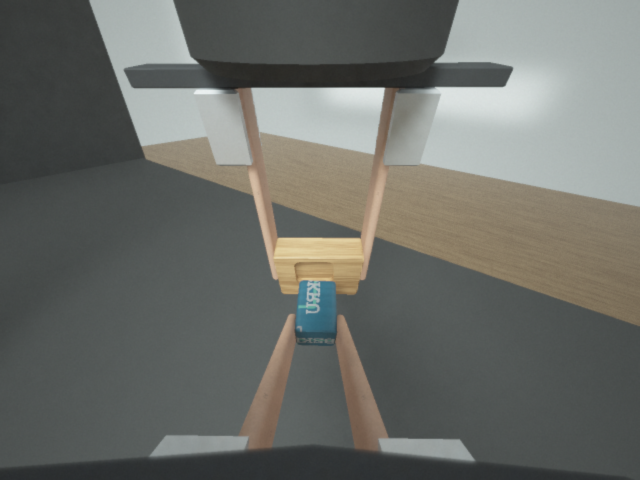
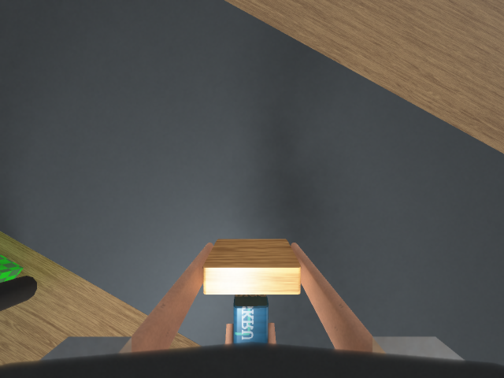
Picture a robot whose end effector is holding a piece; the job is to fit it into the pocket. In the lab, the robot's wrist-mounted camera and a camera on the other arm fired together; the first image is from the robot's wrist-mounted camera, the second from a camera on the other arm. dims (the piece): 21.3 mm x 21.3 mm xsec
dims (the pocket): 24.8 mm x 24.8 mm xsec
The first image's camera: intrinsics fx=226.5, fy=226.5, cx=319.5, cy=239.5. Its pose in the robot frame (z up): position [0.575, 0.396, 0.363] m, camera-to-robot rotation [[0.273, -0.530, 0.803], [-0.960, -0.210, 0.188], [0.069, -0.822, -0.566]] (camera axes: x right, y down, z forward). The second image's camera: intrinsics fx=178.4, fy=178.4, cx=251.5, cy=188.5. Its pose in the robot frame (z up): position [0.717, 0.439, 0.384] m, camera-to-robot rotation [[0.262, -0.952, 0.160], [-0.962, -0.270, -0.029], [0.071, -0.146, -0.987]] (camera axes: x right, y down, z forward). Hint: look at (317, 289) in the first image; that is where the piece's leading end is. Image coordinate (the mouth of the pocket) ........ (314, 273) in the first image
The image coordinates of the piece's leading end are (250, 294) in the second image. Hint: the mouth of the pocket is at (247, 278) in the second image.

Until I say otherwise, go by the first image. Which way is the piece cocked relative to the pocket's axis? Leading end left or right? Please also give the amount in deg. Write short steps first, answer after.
Leading end at (317, 289)
20 mm back along its center line: (316, 321)
If it were straight, that would be at (316, 321)
The difference has a component of 0.4 px left
At about 1.82 px/mm, that's 0.4 / 1.82 = 0.2 mm
Its rear end leans asin(0.2 / 20) = 1° that way, so its leading end points right
Final answer: 1 degree right

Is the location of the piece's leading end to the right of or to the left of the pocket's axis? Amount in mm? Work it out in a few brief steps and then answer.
Leading end at (317, 289), pocket at (314, 273)
Gap along the axis ≈ 11.4 mm
Pushed straight in, it lands at (317, 273)
Its miss has a component of 3.2 px right
Scale that way ≈ 1.55 px/mm
Offset = 3.2 / 1.55 = 2.1 mm
Final answer: 2.1 mm right

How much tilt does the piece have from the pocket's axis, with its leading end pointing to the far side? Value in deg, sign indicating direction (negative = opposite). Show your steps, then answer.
Leading end at (317, 289)
20 mm back along its center line: (316, 321)
If it were straight, that would be at (316, 321)
The difference has a component of 0.1 px to the near side
At about 0.74 px/mm, that's 0.1 / 0.74 = 0.1 mm
Its rear end leans asin(0.1 / 20) = 0° that way
Final answer: 0
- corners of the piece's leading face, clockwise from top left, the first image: (300, 279), (334, 281), (332, 297), (301, 296)
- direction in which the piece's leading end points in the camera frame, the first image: [0.02, -0.73, 0.68]
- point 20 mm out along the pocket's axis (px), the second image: (247, 307)
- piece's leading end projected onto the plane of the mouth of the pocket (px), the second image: (250, 278)
